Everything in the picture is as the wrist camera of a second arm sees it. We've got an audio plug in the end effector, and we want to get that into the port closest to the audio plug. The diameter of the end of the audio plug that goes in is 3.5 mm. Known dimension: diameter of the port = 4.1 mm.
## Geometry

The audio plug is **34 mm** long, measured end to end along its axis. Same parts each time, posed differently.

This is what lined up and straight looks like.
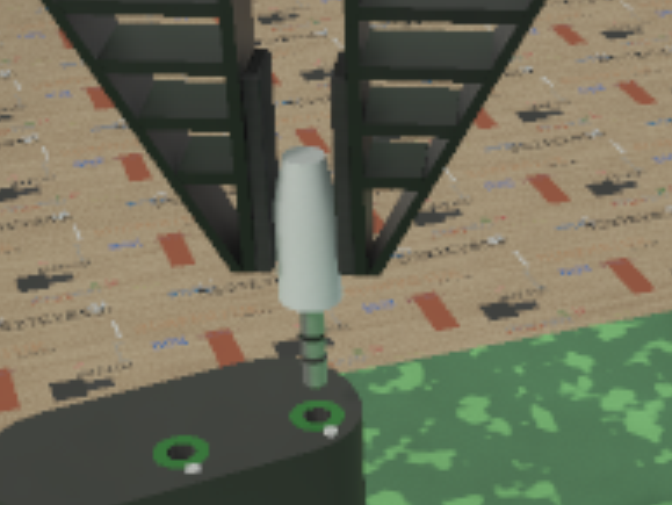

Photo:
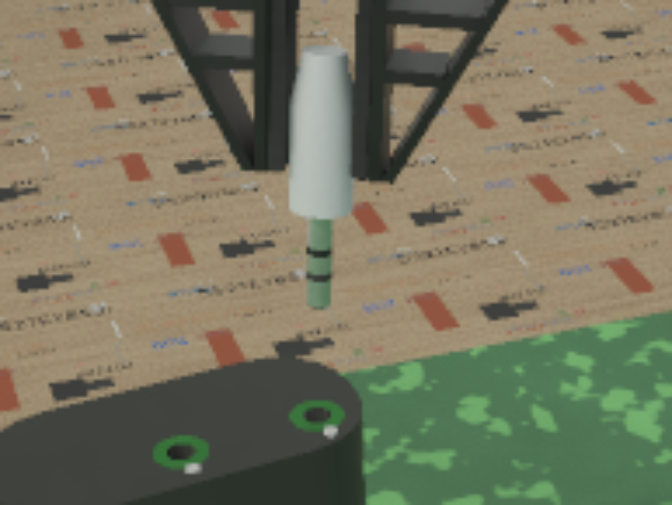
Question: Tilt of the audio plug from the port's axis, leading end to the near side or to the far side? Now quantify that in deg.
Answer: near side, 7°
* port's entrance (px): (317, 415)
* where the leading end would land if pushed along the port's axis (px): (323, 411)

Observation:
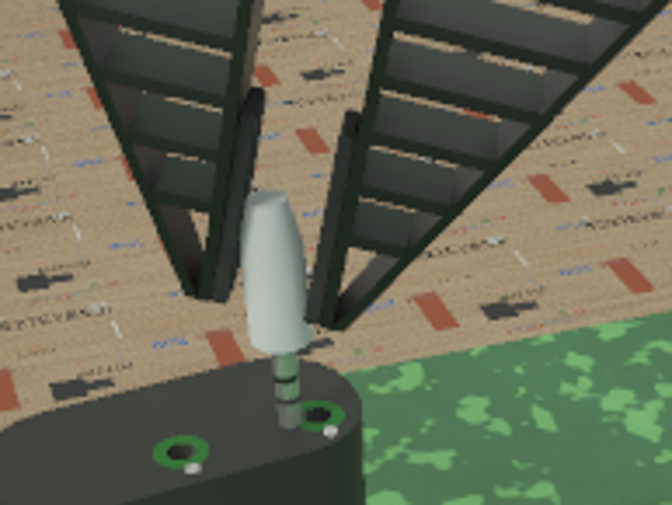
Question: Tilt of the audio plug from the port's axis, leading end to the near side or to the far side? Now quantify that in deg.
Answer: near side, 2°
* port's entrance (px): (317, 415)
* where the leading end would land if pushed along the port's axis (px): (291, 426)

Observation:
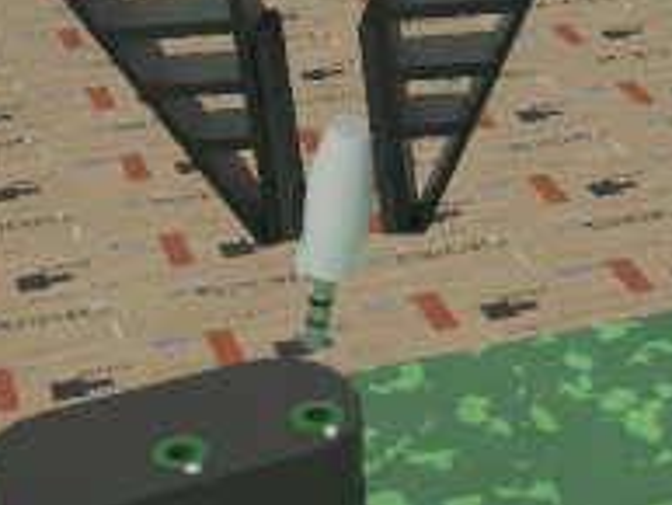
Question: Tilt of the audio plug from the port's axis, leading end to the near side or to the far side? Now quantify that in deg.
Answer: far side, 8°
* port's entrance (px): (317, 415)
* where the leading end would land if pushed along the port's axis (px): (316, 416)

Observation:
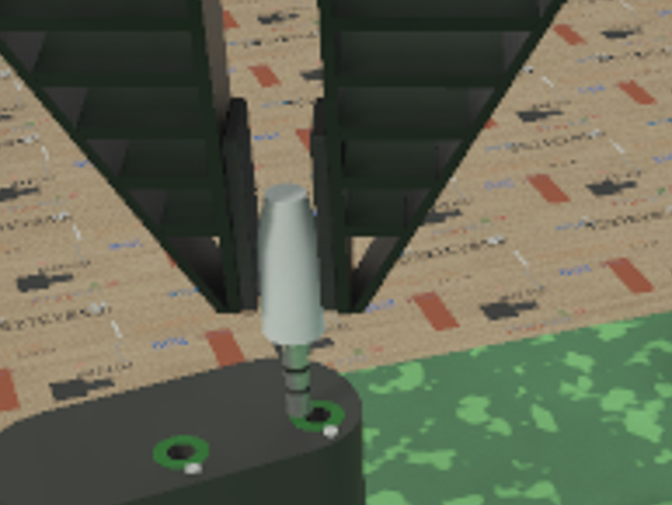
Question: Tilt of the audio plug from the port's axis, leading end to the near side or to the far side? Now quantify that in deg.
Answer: 0°
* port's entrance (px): (317, 415)
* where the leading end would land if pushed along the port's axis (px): (299, 414)

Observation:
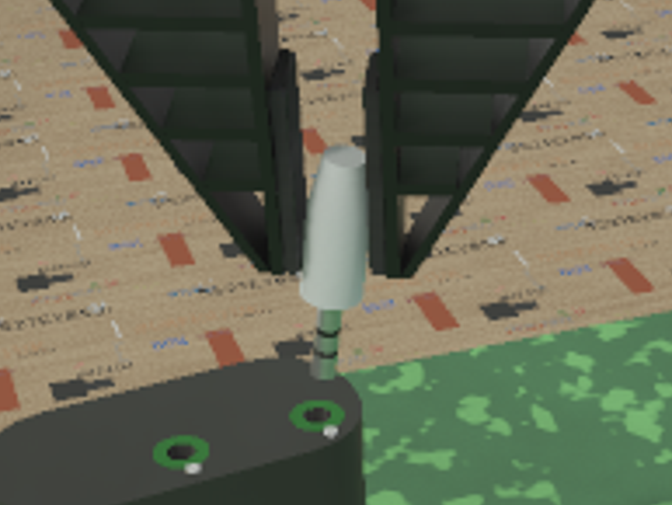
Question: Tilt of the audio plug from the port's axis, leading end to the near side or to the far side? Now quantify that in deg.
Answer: far side, 5°
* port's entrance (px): (317, 415)
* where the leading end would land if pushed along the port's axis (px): (325, 416)

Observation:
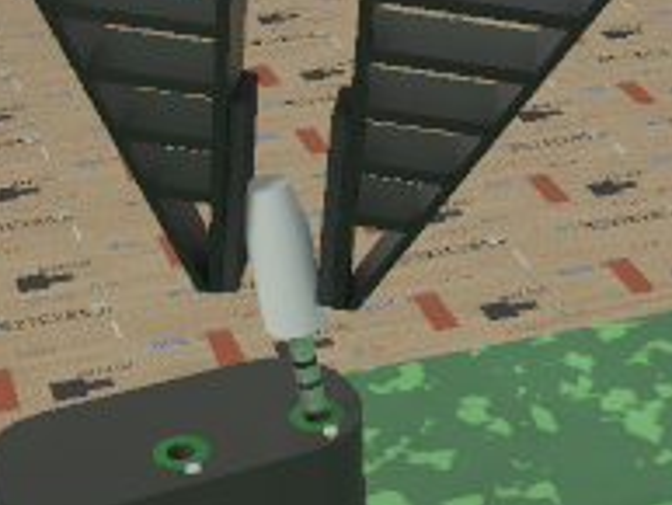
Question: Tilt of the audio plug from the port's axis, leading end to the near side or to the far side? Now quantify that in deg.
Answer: near side, 1°
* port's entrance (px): (317, 415)
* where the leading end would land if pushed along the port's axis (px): (315, 426)

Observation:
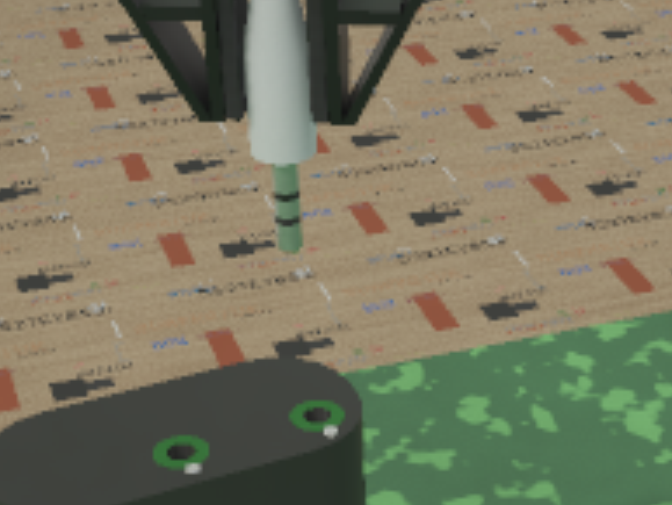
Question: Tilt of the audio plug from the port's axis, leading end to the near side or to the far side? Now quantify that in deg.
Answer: 0°
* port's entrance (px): (317, 415)
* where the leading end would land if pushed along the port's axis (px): (299, 406)
